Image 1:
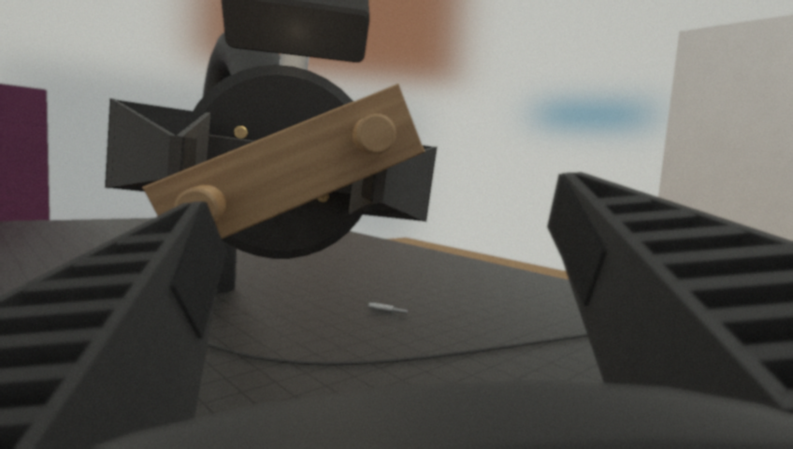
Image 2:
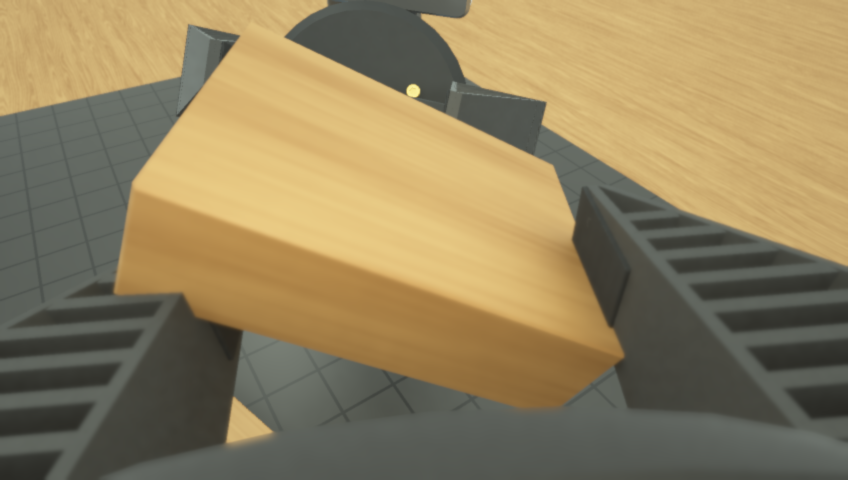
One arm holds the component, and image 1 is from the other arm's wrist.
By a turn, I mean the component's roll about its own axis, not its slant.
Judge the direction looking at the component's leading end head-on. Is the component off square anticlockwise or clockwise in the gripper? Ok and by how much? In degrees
30 deg anticlockwise
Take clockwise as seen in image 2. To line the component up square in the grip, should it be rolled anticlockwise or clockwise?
Anticlockwise
